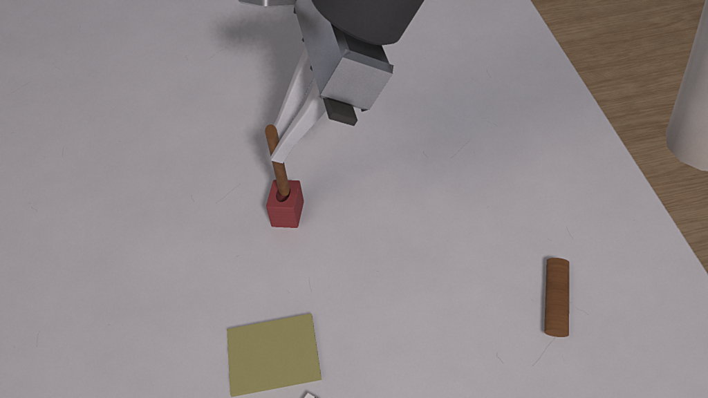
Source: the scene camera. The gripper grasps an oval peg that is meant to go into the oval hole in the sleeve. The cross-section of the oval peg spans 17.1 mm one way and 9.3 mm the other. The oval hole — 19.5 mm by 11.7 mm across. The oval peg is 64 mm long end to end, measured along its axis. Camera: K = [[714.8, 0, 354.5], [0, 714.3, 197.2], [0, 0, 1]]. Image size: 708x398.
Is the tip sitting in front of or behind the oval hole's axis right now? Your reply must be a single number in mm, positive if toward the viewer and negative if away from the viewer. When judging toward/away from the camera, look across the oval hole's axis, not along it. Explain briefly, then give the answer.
Tip at (284, 188), oval hole at (283, 193)
Gap along the axis ≈ 2.0 mm
Pushed straight in, it lands at (284, 190)
Its miss has a component of 2.8 px away from the viewer
Scale that way ≈ 0.87 px/mm
Offset = 2.8 / 0.87 = 3.2 mm
=> -3.2
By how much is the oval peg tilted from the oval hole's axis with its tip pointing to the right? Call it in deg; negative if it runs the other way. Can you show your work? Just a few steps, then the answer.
Tip at (284, 188)
50 mm back along its center line: (274, 145)
If it were straight, that would be at (274, 145)
The difference has a component of 0.0 px to the right
At about 1.29 px/mm, that's 0.0 / 1.29 = 0.0 mm
Its rear end leans asin(0.0 / 50) = 0° that way
=> 0
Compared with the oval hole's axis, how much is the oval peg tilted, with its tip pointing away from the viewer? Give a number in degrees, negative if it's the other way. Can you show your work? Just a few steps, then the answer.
If it were straight, the oval peg would be seen about 44° from end-on
It's seen about 44° from end-on
Its rear end leans 44 - 44 = 0°
=> 0
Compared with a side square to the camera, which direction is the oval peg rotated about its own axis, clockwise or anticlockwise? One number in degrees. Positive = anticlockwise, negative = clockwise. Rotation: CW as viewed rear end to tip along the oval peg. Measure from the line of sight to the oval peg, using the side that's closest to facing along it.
-1
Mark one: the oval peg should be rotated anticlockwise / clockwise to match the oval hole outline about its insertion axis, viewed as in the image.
clockwise
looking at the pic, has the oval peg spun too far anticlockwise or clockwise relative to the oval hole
anticlockwise
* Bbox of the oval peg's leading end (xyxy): [278, 181, 289, 196]
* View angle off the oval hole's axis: 44°
